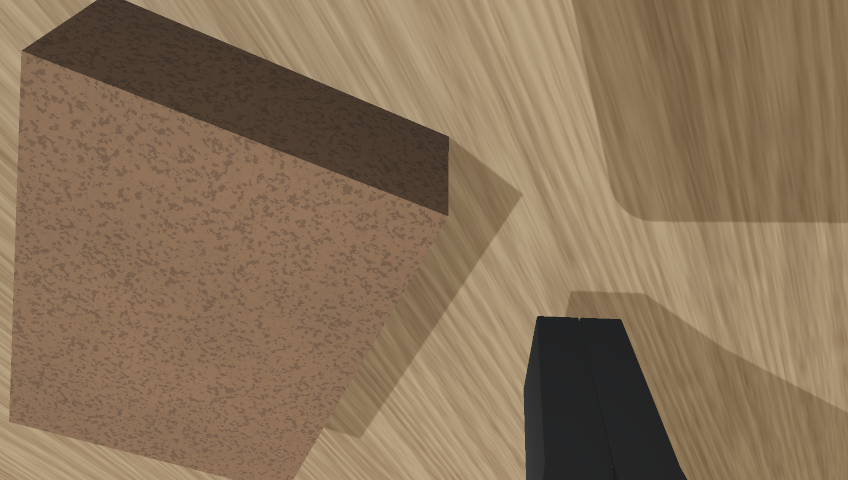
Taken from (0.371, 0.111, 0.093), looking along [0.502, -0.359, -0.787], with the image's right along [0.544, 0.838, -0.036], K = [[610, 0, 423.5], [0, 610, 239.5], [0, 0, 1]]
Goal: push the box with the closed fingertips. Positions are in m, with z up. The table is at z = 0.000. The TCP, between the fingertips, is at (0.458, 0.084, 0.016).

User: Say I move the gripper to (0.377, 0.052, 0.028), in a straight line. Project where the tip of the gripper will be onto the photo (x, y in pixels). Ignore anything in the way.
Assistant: (68, 141)

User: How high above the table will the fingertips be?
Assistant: 0.028 m

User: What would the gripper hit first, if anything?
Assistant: The box

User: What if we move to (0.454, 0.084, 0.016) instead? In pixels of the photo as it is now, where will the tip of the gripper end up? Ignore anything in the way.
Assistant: (562, 346)
